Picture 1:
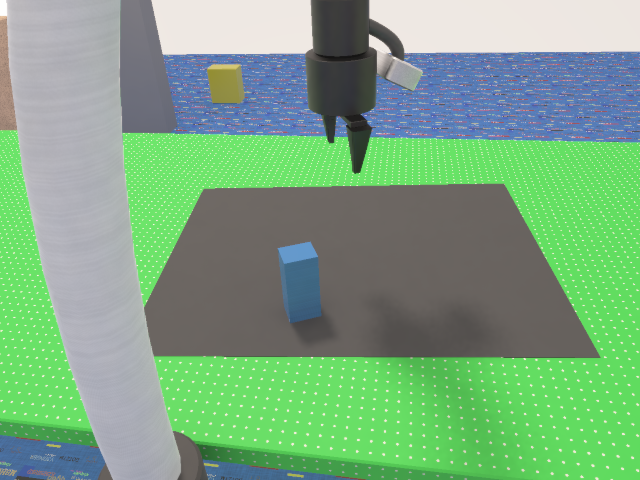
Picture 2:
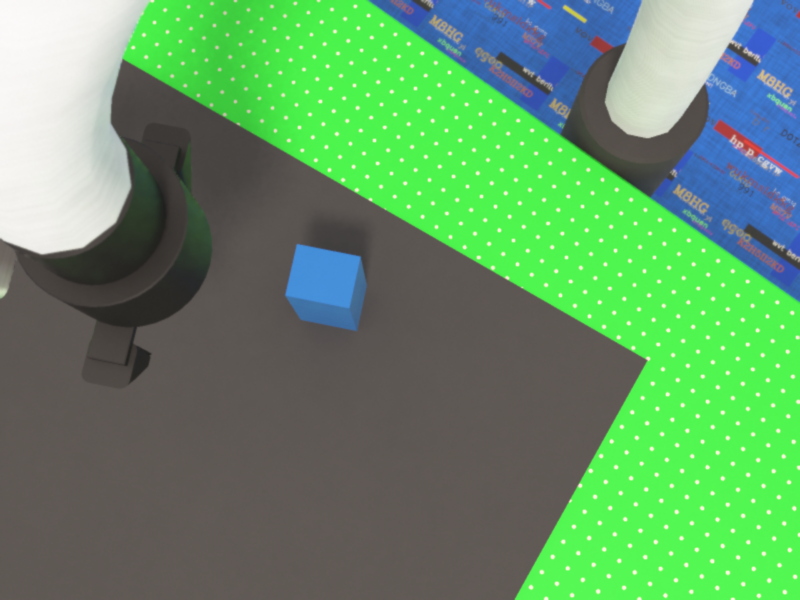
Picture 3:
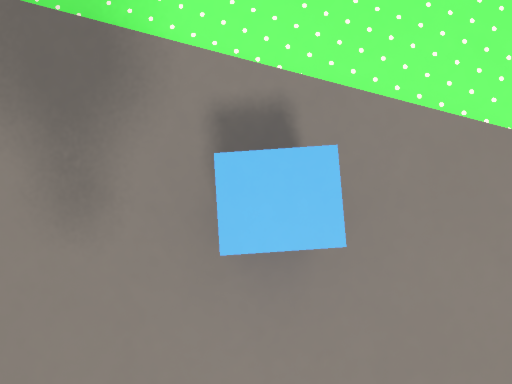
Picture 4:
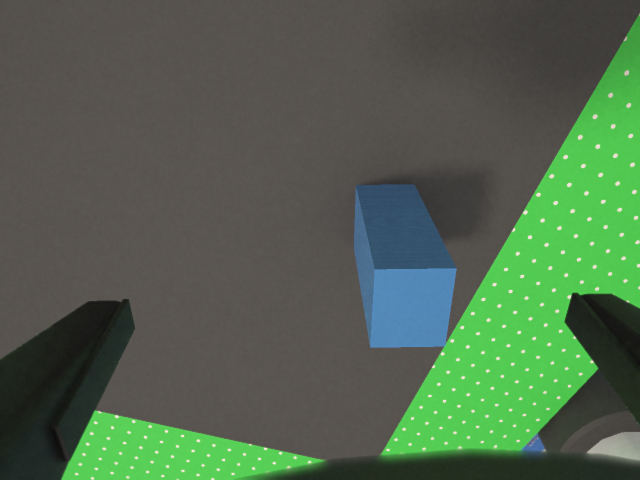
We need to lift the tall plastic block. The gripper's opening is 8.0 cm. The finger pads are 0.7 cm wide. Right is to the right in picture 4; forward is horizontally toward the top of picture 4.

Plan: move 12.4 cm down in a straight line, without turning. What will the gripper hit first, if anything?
Nothing
